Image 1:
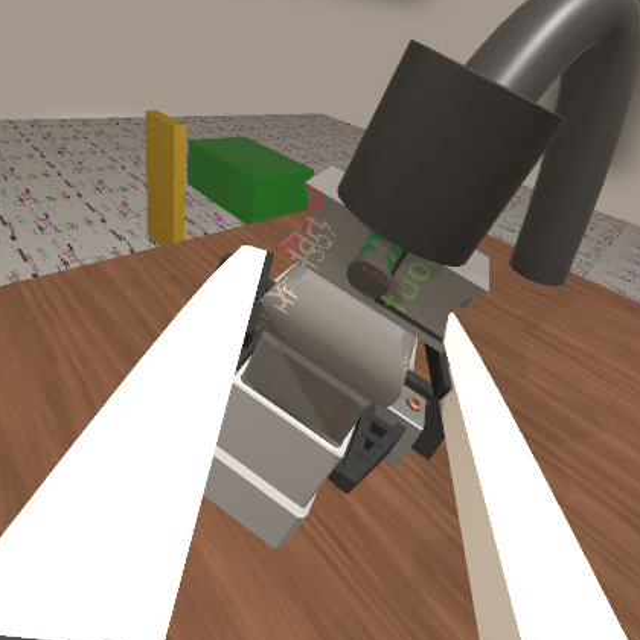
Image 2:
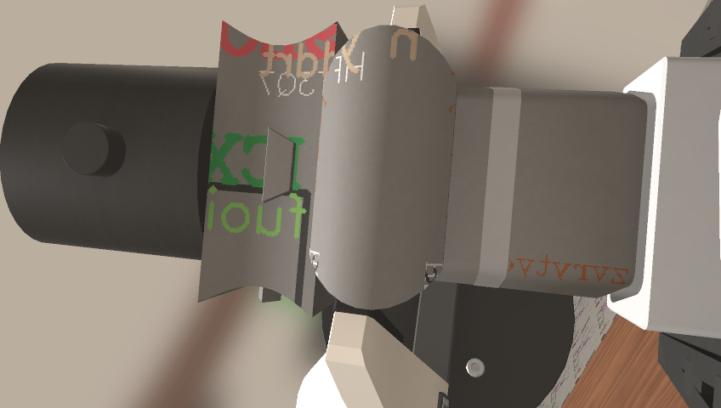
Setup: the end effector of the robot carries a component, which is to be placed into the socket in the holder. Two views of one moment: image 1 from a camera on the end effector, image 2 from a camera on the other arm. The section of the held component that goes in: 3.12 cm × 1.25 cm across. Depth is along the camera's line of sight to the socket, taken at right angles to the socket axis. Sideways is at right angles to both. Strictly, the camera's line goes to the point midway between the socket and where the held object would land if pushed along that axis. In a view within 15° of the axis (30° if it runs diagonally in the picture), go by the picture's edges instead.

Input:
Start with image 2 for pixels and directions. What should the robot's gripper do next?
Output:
It's lined up and straight, so slide it straight in.
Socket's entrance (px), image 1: [298, 396]
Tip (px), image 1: [299, 394]
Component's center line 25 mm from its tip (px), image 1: [337, 330]
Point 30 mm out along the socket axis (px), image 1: [344, 319]
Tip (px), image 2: [625, 194]
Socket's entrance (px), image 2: [631, 195]
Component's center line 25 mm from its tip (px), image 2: [445, 181]
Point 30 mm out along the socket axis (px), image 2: [417, 180]
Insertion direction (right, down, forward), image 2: [0.98, 0.08, -0.19]
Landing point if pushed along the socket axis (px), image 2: [631, 194]
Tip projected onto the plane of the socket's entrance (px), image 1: [298, 395]
